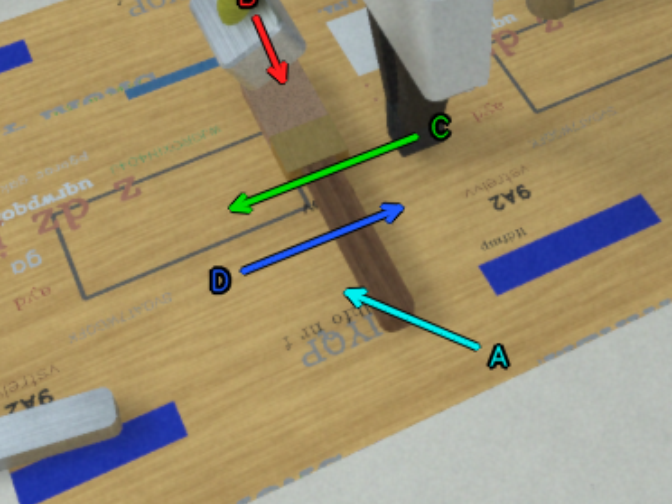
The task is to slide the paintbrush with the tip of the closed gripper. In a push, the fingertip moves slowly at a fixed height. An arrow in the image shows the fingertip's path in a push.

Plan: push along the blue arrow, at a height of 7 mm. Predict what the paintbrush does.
It slides, and turns counterclockwise by about 30° (seen from above).
